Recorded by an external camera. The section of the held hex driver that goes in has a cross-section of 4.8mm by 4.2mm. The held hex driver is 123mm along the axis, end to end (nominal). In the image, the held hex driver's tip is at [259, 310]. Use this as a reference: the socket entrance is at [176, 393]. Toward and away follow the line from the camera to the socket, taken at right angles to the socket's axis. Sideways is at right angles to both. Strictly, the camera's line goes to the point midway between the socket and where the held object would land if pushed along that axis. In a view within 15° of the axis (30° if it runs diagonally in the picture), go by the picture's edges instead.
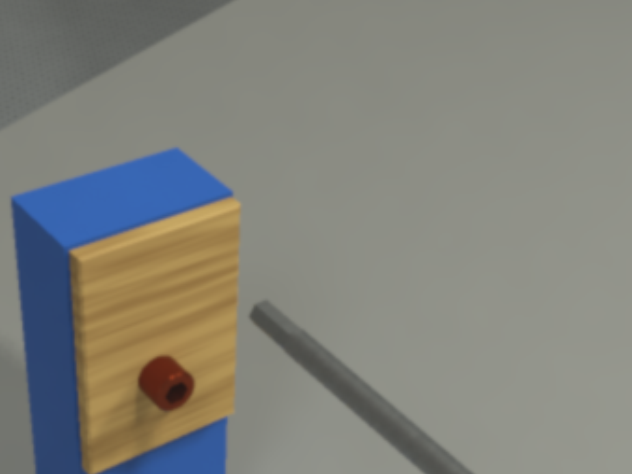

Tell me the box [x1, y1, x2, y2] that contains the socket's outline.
[165, 382, 187, 403]
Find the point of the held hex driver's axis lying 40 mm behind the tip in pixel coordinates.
[414, 444]
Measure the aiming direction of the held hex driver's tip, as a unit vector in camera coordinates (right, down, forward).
[-0.65, -0.52, 0.55]
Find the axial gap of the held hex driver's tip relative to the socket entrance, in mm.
24 mm
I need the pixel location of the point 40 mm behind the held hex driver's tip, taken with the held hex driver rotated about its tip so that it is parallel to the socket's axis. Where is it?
[414, 444]
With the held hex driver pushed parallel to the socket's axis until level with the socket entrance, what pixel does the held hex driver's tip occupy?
[181, 243]
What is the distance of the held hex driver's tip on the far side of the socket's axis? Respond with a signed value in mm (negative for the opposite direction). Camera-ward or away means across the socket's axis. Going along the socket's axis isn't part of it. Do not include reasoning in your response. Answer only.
-27
